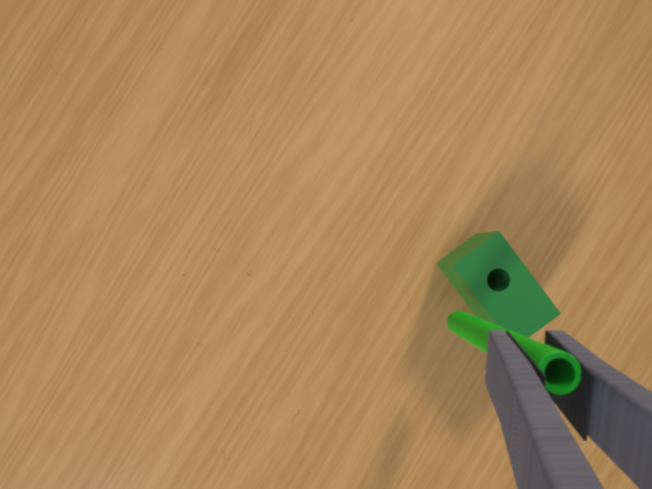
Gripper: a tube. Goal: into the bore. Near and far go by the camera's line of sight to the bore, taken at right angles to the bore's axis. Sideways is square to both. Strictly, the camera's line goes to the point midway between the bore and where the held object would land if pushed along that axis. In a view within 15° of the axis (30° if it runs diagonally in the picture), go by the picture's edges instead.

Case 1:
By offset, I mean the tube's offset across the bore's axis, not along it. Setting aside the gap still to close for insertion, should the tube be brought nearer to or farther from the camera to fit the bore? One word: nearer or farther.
farther
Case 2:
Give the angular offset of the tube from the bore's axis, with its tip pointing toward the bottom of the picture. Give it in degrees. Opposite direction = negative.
1
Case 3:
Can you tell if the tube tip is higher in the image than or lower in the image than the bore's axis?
lower
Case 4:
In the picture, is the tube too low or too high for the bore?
It's too low in the picture.
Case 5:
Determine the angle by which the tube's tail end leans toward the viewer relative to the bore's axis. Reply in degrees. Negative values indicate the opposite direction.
2
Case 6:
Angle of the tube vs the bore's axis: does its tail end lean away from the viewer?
no
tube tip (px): [458, 322]
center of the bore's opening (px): [498, 280]
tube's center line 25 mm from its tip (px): [471, 328]
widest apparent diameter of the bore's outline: 23 px
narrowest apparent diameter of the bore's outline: 23 px
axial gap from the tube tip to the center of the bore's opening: 2.5 mm
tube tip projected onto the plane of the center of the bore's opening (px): [457, 321]
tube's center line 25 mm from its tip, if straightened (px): [472, 330]
